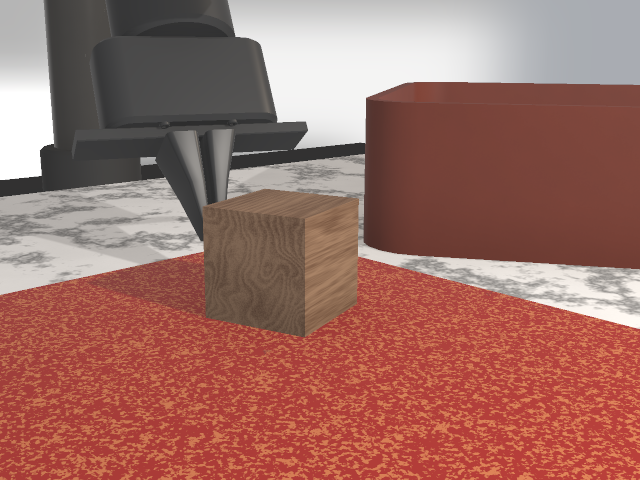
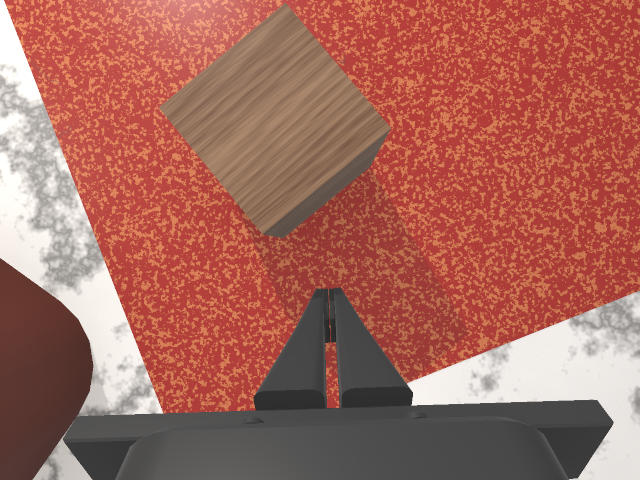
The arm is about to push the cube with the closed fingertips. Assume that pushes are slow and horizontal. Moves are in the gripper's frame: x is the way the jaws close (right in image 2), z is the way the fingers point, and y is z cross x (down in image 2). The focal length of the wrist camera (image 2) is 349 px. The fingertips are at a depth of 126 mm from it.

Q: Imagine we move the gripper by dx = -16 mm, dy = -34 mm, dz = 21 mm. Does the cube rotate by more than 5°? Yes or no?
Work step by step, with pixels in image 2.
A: The push goes from (328, 300) to (281, 191).
In image 2, it goes mostly up.
The center of mass is at (284, 142).
The push's line passes left of the center of mass.
Pushing up, left of the center of mass, turns it clockwise.
Answer: Yes

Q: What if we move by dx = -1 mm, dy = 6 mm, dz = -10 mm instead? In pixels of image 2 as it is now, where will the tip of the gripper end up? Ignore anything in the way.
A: (328, 333)
